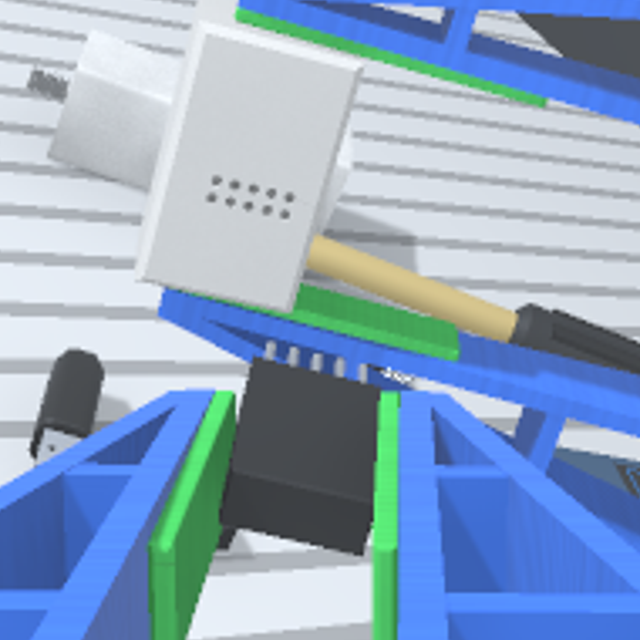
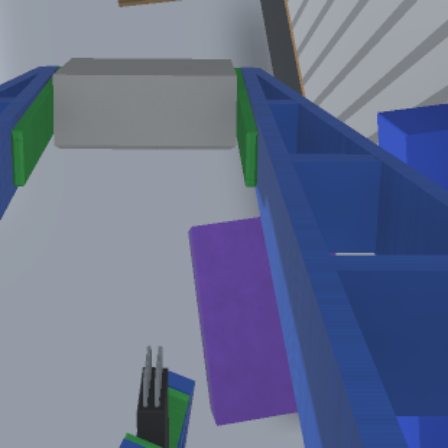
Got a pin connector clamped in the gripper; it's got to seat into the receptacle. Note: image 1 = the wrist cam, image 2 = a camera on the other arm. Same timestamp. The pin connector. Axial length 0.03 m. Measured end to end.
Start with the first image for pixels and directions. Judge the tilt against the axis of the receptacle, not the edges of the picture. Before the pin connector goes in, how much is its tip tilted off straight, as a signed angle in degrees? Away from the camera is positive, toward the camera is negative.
+2°

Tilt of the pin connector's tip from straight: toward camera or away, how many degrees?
Away, 2°

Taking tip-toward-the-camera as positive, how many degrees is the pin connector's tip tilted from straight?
-2 degrees

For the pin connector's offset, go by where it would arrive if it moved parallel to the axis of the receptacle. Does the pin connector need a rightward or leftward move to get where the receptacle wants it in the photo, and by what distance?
Leftward, 5.2 mm

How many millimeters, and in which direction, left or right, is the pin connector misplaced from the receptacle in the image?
5.2 mm, right

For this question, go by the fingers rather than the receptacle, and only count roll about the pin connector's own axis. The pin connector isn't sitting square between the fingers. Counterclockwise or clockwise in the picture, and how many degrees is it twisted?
Clockwise, 15°

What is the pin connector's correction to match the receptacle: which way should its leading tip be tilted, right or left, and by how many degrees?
Left, 7 degrees

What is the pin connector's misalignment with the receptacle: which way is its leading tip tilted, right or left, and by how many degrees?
Right, 7 degrees

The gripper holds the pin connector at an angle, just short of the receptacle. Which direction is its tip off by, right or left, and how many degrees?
Right, 7 degrees
